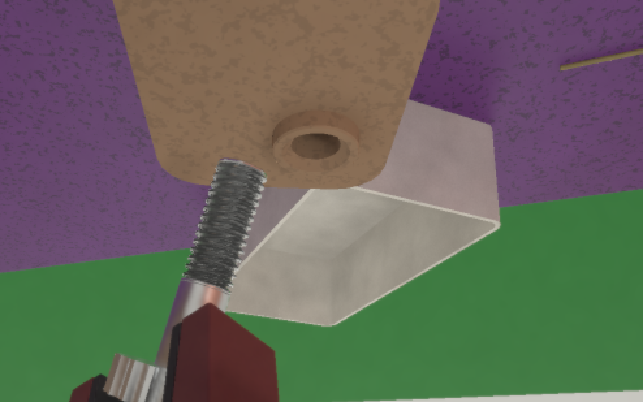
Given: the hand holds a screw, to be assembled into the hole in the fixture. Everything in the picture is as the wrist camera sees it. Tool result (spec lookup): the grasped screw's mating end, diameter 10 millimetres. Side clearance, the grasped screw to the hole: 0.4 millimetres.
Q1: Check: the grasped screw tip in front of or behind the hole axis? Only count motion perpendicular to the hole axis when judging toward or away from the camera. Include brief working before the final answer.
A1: Tip at (243, 168), hole at (315, 153)
Gap along the axis ≈ 13.6 mm
Pushed straight in, it lands at (245, 106)
Its miss has a component of 45.6 px toward the viewer
Scale that way ≈ 2.92 px/mm
Offset = 45.6 / 2.92 = 15.6 mm
Final answer: in front

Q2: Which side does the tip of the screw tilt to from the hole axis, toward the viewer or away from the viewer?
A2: toward

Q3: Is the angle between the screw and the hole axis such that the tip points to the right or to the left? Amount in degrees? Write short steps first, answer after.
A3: Tip at (243, 168)
20 mm back along its center line: (211, 269)
If it were straight, that would be at (239, 267)
The difference has a component of 29.8 px to the left
At about 5.49 px/mm, that's 29.8 / 5.49 = 5.4 mm
Its tail end leans asin(5.4 / 20) = 16° that way, so its tip points to the right
Final answer: right, 16°
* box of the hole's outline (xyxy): [291, 138, 340, 167]
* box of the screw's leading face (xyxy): [218, 156, 267, 179]
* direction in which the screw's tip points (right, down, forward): [0.29, -0.95, 0.05]
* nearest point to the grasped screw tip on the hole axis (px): (315, 209)
